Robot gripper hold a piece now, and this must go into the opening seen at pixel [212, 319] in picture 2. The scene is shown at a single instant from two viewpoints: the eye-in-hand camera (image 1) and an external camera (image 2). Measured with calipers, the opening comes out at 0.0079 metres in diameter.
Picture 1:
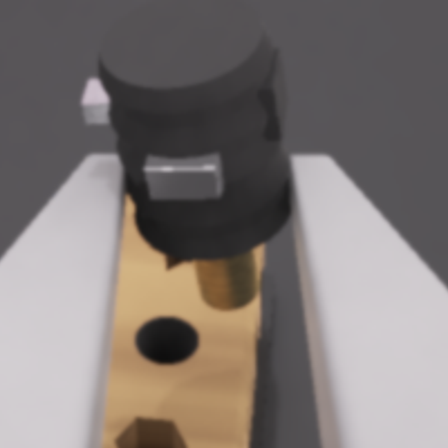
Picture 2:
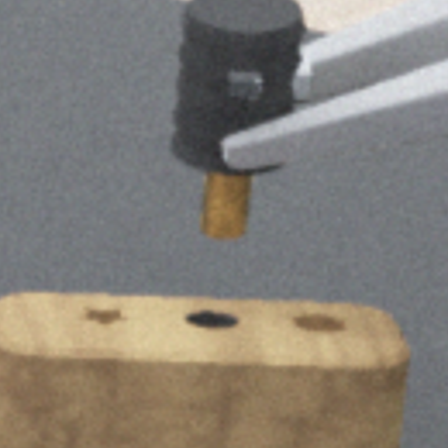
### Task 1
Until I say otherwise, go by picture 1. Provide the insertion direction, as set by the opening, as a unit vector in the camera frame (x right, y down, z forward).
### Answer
[0.05, 0.75, 0.66]
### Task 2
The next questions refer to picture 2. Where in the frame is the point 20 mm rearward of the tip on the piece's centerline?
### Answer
(234, 111)
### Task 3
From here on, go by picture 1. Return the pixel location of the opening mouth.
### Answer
(166, 340)
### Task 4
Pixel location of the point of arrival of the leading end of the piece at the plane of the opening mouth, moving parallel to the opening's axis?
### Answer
(228, 354)
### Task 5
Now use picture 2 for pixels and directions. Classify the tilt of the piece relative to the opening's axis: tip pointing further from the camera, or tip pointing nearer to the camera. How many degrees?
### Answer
9° further
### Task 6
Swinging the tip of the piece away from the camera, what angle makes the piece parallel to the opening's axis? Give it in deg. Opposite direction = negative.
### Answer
-9
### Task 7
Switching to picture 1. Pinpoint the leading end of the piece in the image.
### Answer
(230, 290)
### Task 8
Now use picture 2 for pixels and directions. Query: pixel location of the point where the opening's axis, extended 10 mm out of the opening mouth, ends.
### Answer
(217, 257)
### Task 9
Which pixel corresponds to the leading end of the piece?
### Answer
(223, 229)
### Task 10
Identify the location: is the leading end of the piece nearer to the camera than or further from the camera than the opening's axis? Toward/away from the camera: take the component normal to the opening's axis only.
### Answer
Further
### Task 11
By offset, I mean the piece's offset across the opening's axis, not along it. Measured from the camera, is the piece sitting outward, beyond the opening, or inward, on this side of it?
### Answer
Outward
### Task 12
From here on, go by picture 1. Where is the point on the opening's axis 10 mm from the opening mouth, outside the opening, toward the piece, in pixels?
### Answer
(166, 286)
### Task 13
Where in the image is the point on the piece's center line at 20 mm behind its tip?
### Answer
(205, 163)
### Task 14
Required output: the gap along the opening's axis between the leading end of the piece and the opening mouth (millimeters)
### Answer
11.8
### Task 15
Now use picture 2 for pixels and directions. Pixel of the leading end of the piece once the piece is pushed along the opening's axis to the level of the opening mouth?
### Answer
(216, 303)
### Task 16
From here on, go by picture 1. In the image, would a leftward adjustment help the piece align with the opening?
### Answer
Yes
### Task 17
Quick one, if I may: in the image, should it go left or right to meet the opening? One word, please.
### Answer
left
